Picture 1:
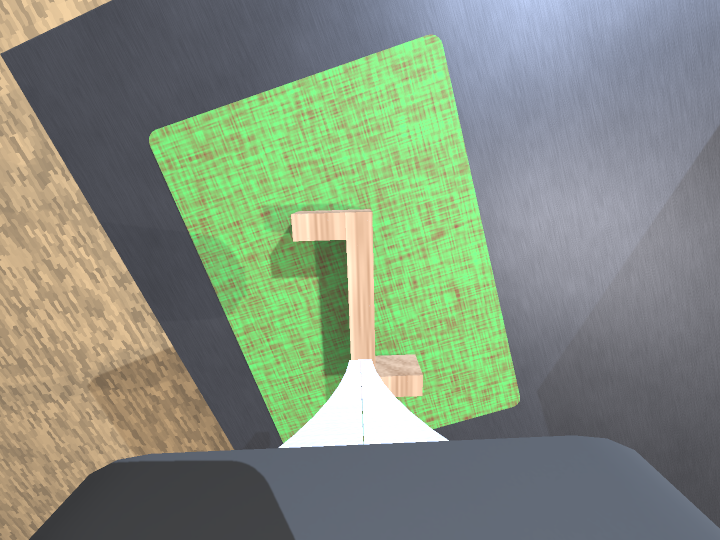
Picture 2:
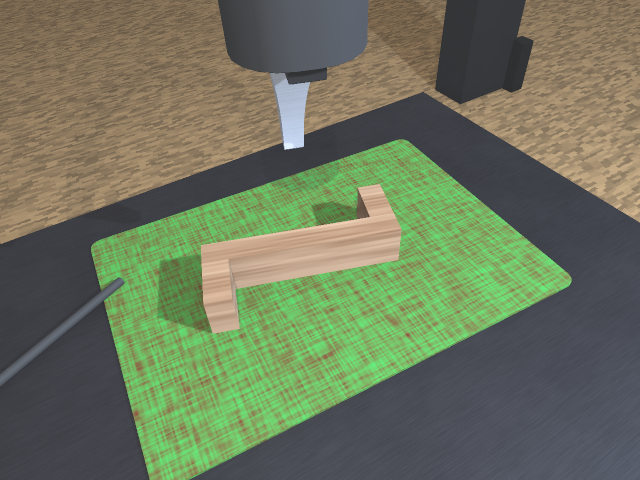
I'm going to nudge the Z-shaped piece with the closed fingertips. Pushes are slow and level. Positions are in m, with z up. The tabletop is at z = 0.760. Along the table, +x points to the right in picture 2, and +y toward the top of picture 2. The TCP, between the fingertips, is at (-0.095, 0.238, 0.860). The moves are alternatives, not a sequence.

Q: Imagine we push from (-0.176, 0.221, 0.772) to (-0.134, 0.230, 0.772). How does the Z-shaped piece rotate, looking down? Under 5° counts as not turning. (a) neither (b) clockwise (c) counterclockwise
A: a

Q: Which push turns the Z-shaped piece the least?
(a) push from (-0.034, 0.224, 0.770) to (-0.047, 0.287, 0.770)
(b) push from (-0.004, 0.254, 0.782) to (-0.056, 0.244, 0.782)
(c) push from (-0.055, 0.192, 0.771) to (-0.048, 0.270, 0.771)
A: (b)

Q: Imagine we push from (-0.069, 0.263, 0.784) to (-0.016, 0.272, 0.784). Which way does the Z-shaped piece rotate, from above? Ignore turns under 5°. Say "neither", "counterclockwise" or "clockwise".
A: clockwise

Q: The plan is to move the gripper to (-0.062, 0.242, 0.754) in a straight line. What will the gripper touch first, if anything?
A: The Z-shaped piece

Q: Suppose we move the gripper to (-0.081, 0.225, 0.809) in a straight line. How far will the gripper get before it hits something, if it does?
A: All the way

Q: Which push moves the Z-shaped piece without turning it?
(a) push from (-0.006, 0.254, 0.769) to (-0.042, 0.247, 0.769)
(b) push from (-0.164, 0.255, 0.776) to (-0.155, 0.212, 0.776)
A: (a)

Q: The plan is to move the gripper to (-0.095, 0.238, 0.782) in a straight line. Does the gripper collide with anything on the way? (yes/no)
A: yes

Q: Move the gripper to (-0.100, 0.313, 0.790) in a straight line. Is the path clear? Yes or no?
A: Yes
